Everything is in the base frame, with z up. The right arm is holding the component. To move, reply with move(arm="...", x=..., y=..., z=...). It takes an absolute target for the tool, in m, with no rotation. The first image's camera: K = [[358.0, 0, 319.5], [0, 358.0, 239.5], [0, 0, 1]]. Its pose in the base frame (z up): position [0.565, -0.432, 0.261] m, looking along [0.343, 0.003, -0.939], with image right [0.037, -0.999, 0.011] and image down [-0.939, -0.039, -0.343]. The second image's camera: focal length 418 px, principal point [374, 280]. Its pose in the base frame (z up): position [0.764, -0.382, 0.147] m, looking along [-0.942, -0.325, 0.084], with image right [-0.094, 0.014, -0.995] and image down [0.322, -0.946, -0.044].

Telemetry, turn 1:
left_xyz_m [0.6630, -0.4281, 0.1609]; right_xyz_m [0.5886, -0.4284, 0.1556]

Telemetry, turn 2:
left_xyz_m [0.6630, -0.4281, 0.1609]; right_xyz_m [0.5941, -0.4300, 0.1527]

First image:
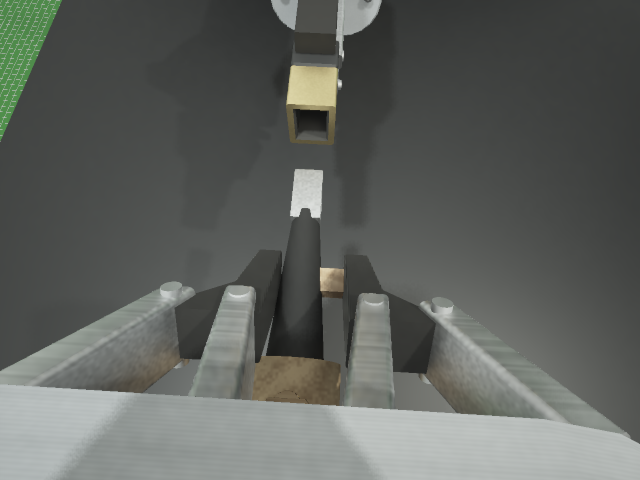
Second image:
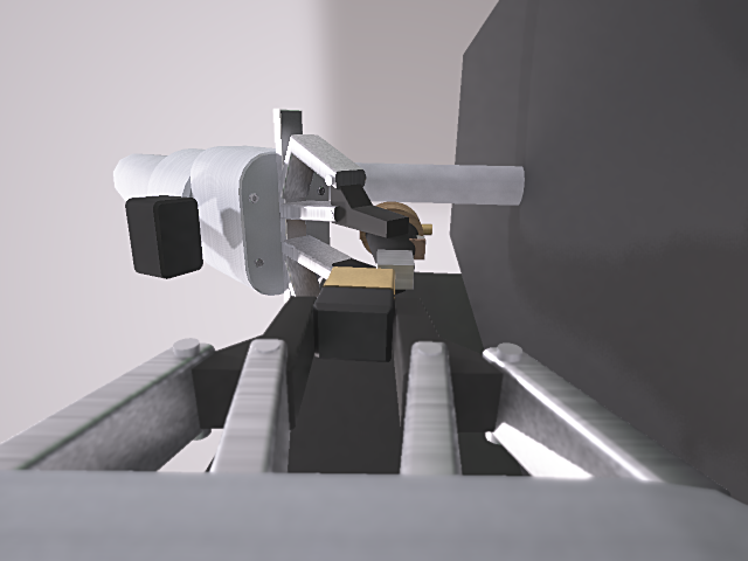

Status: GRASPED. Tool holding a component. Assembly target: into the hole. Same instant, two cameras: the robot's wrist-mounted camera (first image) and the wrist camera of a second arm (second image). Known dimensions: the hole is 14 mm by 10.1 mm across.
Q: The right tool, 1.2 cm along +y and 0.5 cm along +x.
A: move(arm="right", x=0.5991, y=-0.4180, z=0.1527)

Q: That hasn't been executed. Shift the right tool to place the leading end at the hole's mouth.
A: move(arm="right", x=0.6095, y=-0.4301, z=0.1620)
